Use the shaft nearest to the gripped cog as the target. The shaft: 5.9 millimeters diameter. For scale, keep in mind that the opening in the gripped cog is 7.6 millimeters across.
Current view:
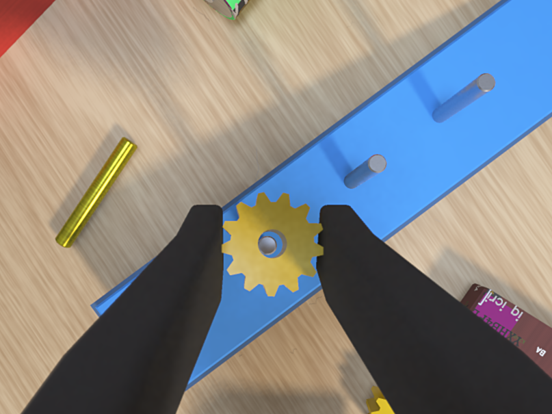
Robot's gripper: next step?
It's lined up and straight, so slide it straight on.
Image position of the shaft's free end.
(267,245)
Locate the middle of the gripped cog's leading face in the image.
(269,244)
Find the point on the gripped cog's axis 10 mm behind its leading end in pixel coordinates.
(271,244)
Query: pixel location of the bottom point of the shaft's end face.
(267,253)
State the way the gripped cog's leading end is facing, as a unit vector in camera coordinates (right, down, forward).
[0.00, 0.02, 1.00]
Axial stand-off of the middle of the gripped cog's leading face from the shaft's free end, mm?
Unclear from nearly end-on: probably 1 to 18 mm. A side view would help.
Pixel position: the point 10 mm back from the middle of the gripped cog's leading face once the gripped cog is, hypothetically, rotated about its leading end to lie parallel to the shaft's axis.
(271,243)
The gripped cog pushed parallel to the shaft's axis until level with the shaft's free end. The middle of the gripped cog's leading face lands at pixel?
(267,245)
